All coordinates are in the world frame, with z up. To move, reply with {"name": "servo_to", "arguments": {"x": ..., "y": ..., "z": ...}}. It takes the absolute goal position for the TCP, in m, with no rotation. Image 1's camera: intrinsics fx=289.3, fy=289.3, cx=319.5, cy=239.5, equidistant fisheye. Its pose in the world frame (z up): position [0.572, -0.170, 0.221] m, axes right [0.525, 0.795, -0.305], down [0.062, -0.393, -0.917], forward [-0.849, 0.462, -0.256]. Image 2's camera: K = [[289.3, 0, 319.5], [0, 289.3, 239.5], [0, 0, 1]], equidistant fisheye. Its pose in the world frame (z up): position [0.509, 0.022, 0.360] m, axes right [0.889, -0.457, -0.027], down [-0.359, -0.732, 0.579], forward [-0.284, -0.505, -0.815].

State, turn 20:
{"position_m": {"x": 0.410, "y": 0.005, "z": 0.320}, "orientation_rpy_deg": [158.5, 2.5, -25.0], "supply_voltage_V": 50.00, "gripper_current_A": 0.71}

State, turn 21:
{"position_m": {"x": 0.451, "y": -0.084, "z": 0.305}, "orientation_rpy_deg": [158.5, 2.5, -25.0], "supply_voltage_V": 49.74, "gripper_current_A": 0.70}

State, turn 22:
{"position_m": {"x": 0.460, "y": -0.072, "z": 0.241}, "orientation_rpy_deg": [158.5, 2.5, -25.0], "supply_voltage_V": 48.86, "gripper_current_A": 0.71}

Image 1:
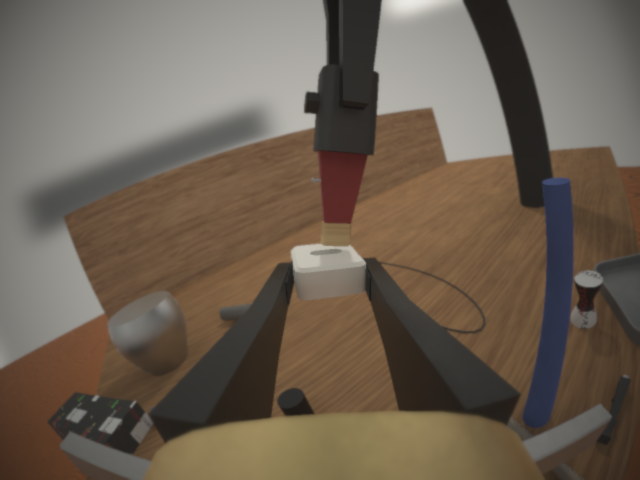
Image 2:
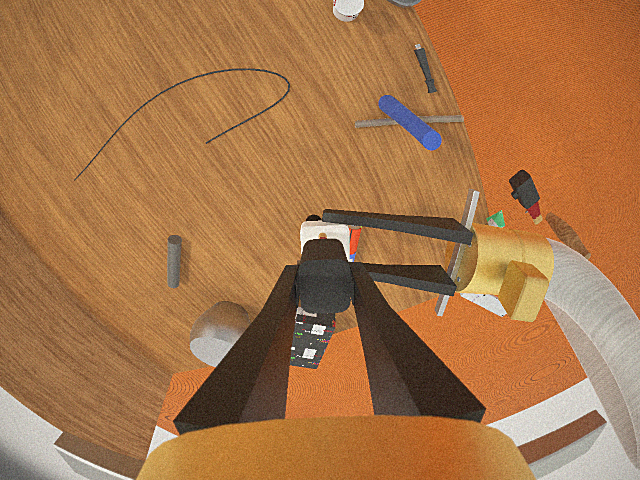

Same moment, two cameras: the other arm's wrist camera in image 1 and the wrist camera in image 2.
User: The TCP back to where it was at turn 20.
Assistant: {"name": "servo_to", "arguments": {"x": 0.410, "y": 0.005, "z": 0.320}}
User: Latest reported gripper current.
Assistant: 0.71 A
